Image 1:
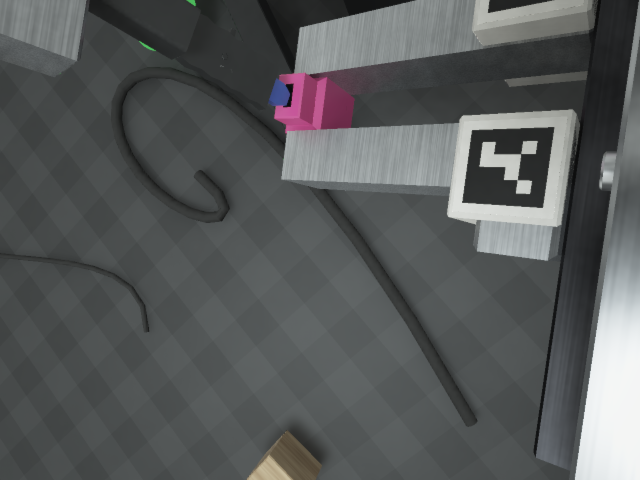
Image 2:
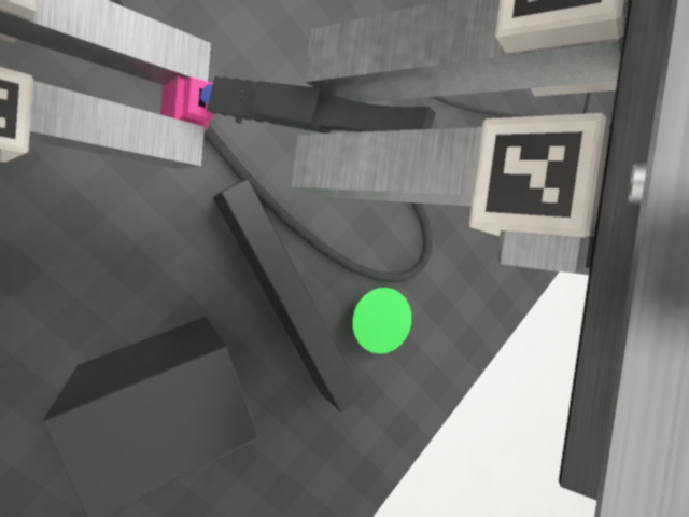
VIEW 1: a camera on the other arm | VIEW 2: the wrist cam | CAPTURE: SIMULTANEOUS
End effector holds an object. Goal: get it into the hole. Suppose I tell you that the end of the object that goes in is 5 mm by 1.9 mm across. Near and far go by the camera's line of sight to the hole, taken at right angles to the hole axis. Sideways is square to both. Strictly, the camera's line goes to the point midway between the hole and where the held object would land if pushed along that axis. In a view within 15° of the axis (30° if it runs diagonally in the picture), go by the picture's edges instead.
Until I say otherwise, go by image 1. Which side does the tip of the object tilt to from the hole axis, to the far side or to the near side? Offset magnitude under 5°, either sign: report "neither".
Near side
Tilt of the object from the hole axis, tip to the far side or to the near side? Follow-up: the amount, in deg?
23° to the near side
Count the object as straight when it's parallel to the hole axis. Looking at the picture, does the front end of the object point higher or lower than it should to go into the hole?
lower
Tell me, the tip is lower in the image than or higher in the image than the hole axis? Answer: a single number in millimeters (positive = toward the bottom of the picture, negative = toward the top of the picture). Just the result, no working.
1.0
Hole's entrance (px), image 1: [288, 95]
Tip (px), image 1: [286, 100]
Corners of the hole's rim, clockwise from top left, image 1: [285, 84], [293, 83], [290, 107], [283, 107]
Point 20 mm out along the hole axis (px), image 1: [227, 58]
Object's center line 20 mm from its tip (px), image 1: [207, 49]
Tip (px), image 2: [203, 93]
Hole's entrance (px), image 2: [202, 97]
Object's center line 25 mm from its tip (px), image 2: [267, 103]
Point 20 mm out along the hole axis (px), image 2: [232, 81]
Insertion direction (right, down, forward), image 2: [-0.62, -0.07, 0.79]
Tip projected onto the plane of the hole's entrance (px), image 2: [202, 93]
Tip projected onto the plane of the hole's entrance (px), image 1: [288, 100]
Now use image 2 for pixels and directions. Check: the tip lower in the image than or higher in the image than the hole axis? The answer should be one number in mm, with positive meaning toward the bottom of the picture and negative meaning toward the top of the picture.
-1.0
